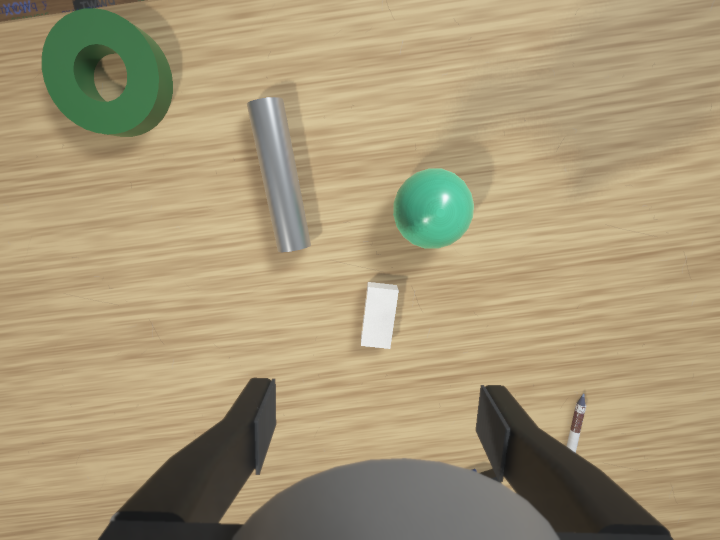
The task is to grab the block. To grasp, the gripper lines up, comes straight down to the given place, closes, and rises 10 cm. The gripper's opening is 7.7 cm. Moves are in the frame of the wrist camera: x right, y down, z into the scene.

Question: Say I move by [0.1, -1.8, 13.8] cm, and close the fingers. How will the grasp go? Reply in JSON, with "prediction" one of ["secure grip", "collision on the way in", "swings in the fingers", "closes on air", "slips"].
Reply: {"prediction": "secure grip"}

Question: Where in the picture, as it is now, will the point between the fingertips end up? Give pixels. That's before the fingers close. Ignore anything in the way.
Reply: [370, 316]

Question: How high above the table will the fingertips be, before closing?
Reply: 0.6 cm
